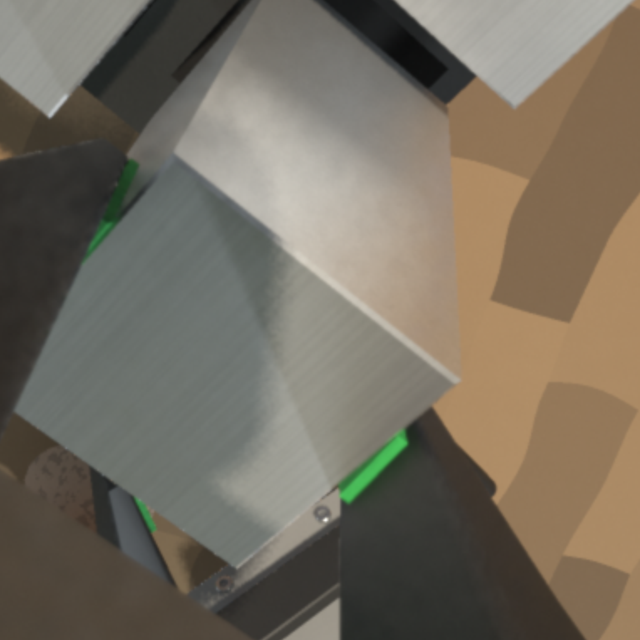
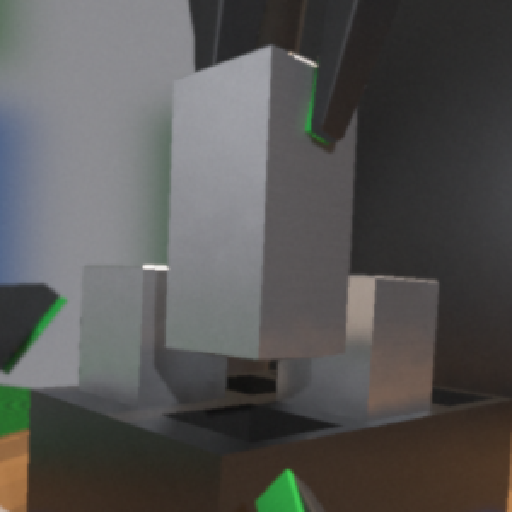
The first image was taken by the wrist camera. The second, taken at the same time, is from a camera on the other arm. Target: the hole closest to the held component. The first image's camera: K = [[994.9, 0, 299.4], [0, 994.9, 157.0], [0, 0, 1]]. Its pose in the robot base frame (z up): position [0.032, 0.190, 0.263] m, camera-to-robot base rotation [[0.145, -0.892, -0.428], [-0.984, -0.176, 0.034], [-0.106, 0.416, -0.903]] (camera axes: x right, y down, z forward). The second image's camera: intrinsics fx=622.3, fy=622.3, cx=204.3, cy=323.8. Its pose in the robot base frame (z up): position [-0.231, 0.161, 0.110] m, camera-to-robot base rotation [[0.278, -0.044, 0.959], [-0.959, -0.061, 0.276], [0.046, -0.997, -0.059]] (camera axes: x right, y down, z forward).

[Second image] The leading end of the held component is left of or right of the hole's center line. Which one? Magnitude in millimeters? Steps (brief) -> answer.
Tip at [254, 352], hole at [250, 420]
Gap along the axis ≈ 21.5 mm
Pushed straight in, it lands at [251, 420]
Its miss has a component of 0.2 px right
Scale that way ≈ 3.19 px/mm
Offset = 0.2 / 3.19 = 0.1 mm
So: 0.1 mm right
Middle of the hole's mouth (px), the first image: [307, 72]
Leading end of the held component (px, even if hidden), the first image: [296, 112]
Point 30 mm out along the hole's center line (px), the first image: [291, 129]
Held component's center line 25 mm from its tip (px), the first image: [278, 167]
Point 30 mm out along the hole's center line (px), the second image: [255, 325]
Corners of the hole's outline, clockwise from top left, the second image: [159, 414], [250, 403], [344, 425], [251, 442]
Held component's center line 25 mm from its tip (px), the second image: [257, 271]
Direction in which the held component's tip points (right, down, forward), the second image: [-0.04, 1.00, 0.05]
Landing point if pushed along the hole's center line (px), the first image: [307, 73]
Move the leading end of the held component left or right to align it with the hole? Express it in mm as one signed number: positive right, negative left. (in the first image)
-0.1
